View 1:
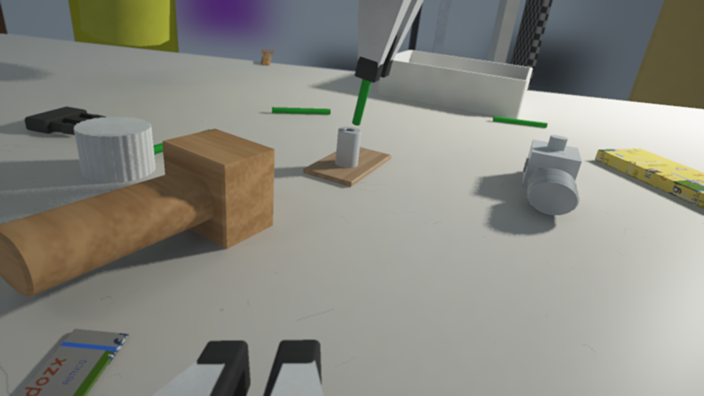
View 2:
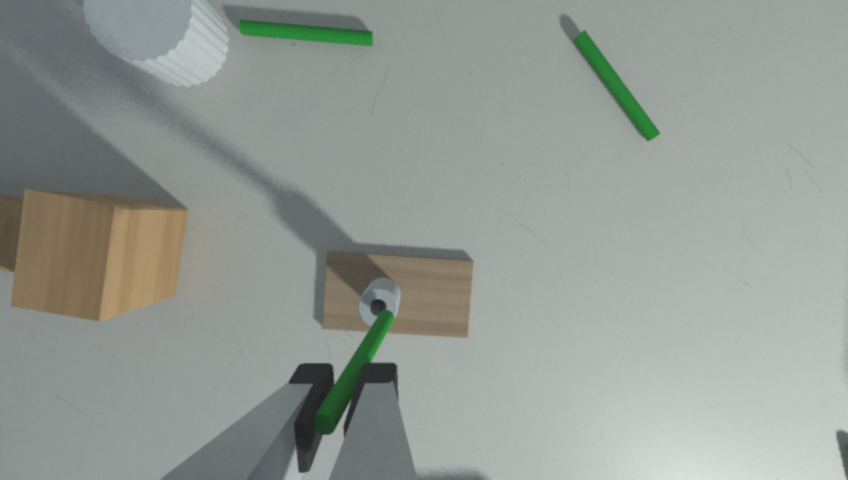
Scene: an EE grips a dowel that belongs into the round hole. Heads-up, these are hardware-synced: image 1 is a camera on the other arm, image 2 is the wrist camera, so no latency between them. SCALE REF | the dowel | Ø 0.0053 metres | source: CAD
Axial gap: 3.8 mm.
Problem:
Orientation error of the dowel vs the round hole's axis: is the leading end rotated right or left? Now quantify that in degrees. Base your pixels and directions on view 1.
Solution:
left, 7.0°

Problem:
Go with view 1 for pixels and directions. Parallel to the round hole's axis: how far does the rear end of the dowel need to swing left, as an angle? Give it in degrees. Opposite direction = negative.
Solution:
7.0

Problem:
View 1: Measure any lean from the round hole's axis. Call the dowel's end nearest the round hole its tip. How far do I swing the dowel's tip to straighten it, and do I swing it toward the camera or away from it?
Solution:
14.8°, toward the camera

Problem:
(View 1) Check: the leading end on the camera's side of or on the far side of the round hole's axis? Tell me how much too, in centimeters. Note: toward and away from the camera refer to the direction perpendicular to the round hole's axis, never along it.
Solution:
far side, 0.23 cm

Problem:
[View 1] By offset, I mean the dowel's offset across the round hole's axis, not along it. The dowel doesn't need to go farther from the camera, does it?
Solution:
No, it doesn't.
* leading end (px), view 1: [356, 123]
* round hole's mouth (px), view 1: [349, 129]
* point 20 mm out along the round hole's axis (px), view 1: [353, 96]
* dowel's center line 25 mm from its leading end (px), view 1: [365, 85]
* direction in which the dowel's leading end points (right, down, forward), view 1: [-0.21, 0.74, 0.64]
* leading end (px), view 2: [386, 316]
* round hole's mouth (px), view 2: [377, 307]
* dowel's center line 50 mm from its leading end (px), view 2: [324, 422]
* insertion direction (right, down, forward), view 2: [-0.02, -0.06, 1.00]
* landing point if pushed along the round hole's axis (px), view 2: [387, 314]
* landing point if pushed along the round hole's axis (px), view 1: [355, 129]

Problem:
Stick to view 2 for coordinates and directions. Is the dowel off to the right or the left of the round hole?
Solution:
It's off to the right.

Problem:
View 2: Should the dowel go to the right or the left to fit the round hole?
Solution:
It should go to the left.
